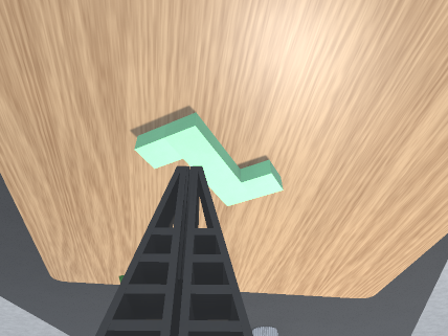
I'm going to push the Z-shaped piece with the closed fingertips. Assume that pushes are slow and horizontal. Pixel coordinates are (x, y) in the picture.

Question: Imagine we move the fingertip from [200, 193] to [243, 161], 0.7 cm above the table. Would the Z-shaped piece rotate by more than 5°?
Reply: Yes
